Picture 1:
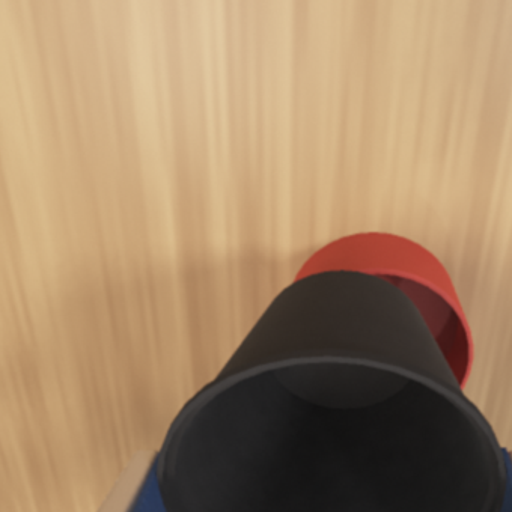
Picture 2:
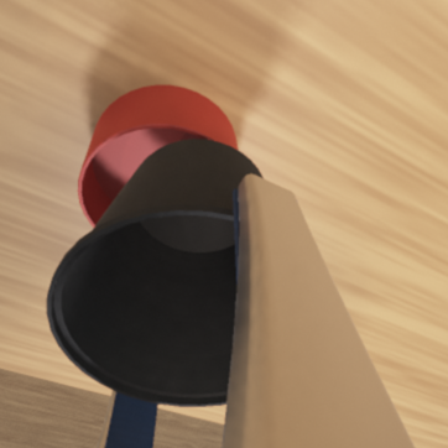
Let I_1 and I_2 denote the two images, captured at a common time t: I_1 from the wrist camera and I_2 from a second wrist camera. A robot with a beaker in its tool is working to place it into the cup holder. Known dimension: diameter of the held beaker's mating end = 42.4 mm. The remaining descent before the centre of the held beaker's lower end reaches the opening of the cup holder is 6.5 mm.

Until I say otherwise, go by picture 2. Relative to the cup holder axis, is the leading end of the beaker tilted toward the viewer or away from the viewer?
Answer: Away
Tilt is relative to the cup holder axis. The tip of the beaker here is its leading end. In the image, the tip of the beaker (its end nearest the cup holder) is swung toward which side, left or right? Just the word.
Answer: right
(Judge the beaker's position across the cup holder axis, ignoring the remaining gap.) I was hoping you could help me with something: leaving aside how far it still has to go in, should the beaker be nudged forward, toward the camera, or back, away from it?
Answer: back
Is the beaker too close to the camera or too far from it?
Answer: Too close
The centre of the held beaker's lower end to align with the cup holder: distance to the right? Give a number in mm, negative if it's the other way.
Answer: -11.4
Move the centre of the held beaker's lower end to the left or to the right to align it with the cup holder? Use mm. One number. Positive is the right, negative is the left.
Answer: -11.4
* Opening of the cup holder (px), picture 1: [375, 360]
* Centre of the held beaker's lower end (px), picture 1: [343, 345]
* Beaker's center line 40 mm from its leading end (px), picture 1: [335, 462]
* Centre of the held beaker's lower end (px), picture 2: [198, 200]
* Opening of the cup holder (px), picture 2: [162, 198]
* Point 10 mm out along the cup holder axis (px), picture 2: [161, 217]
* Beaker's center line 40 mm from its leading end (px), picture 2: [192, 296]
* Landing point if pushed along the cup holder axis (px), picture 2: [198, 188]
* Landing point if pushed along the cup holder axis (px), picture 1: [343, 332]
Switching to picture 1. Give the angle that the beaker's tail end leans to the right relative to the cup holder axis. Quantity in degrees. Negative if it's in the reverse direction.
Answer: -1
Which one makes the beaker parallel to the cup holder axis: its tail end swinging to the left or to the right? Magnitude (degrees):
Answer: Right, 1°
